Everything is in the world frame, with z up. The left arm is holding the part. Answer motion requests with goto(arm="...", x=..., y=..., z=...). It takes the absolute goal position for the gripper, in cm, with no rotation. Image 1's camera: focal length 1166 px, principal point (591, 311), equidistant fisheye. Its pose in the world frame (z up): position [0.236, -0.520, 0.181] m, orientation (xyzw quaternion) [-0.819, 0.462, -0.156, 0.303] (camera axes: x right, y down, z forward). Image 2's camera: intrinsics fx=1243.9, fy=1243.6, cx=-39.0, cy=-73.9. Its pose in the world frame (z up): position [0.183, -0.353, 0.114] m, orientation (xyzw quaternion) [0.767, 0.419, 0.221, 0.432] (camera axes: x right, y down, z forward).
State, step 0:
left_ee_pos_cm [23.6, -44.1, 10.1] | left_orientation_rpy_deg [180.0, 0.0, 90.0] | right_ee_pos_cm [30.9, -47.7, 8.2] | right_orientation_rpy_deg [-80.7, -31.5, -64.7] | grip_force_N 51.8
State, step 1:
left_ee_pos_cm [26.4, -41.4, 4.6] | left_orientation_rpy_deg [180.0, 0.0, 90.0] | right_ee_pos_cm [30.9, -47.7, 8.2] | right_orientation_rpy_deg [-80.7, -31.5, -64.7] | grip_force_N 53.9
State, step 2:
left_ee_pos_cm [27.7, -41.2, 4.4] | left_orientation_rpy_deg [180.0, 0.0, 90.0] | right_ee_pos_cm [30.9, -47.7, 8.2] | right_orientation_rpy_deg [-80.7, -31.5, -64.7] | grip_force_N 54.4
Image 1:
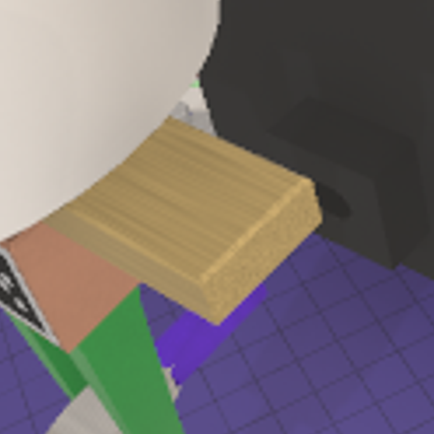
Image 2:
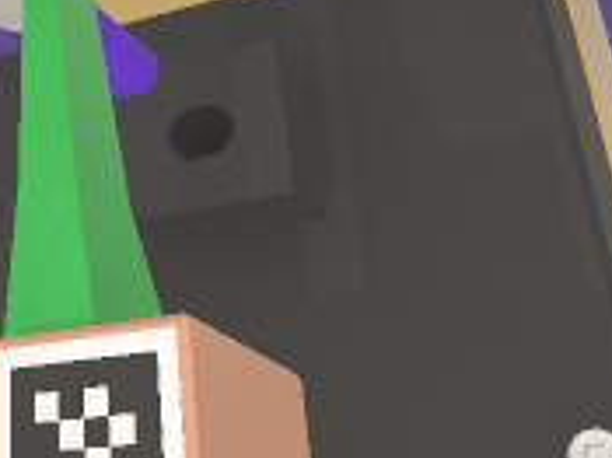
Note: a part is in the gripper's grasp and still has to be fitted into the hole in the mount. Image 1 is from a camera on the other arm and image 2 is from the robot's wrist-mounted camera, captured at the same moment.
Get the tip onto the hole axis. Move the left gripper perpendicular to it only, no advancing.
goto(arm="left", x=27.7, y=-41.2, z=4.4)
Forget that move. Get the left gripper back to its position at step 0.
goto(arm="left", x=23.6, y=-44.1, z=10.1)
